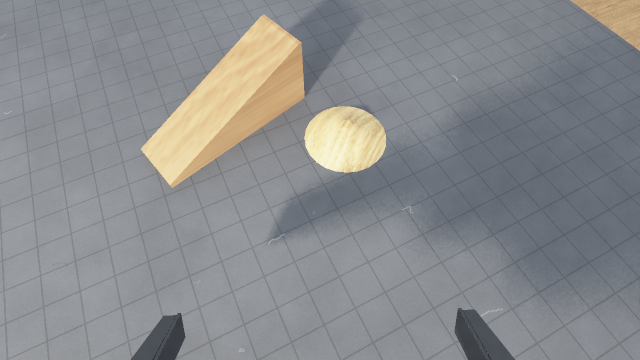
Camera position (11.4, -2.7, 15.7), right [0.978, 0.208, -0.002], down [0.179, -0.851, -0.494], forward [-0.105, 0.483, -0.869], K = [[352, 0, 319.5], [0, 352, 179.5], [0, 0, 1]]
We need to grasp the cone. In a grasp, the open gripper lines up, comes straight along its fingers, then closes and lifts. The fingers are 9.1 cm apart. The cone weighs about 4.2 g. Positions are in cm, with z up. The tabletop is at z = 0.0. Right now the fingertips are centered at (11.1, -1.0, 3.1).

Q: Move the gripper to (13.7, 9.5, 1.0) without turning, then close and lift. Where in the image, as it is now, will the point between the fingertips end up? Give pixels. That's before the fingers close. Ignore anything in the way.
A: (411, 128)

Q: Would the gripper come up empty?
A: Yes.

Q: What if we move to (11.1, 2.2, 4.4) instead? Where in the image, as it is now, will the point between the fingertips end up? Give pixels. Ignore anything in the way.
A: (339, 220)

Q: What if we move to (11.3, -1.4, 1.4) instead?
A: (324, 339)

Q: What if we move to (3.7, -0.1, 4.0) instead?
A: (118, 243)
